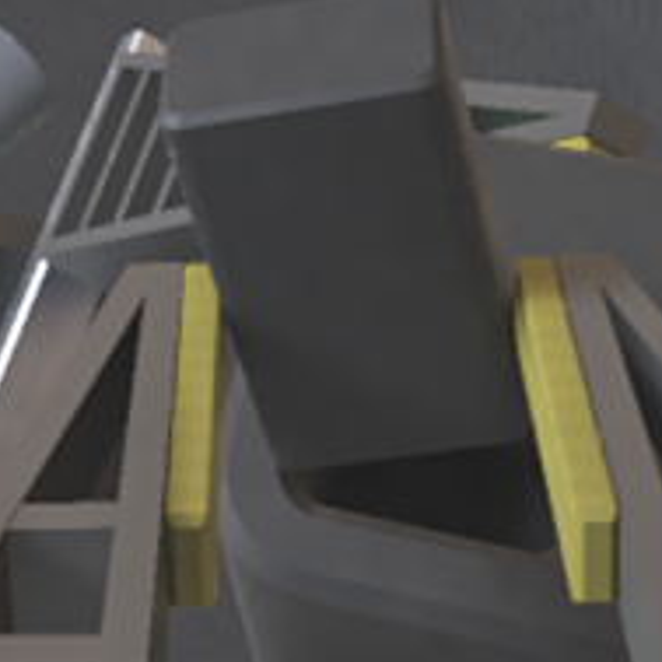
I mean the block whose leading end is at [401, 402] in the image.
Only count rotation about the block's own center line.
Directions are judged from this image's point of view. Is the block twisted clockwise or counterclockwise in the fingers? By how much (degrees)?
2° clockwise
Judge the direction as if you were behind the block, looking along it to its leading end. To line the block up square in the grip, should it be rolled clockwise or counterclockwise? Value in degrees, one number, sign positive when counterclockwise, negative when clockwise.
2
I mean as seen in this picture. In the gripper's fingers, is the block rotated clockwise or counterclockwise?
Clockwise
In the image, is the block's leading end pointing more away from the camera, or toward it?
Away
